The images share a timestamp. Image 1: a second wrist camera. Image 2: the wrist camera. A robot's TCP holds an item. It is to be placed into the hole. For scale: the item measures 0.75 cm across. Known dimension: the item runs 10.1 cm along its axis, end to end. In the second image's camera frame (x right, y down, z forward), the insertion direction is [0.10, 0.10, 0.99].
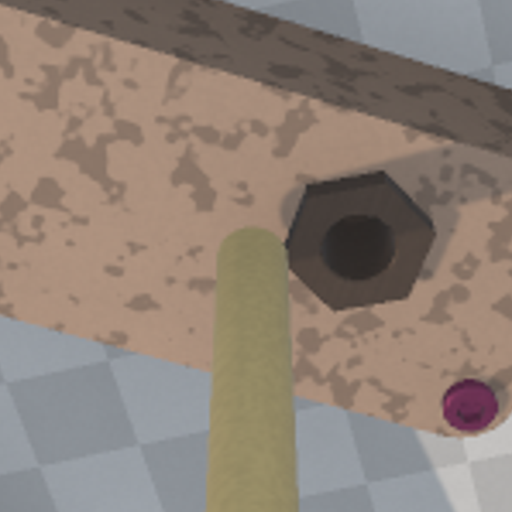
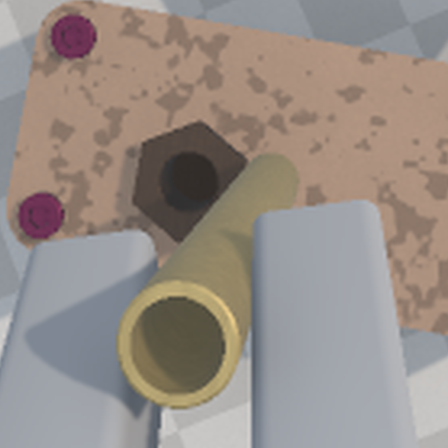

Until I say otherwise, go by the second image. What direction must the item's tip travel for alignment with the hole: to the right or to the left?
Left

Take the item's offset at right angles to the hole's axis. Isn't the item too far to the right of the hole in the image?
Yes

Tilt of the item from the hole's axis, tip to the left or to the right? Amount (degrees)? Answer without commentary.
0.0 degrees

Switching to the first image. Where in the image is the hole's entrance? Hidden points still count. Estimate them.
x=359, y=248

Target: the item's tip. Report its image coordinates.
x=252, y=258

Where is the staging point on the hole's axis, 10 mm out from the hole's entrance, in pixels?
x=365, y=296

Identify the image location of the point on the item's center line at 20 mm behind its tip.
x=252, y=363

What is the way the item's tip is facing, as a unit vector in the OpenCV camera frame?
[0.00, -0.41, 0.91]

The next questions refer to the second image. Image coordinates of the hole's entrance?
x=188, y=182

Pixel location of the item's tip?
x=271, y=180

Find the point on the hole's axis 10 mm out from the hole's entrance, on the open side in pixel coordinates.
x=179, y=189

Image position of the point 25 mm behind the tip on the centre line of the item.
x=259, y=201

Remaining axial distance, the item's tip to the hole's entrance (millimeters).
3.7 mm

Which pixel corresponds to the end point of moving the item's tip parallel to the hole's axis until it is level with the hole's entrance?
x=272, y=178

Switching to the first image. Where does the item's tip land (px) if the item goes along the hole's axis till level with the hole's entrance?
x=252, y=241

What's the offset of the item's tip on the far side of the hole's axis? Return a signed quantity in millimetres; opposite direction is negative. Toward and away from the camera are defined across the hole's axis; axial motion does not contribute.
-1.9

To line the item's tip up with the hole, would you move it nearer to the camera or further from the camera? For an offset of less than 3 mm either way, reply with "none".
none
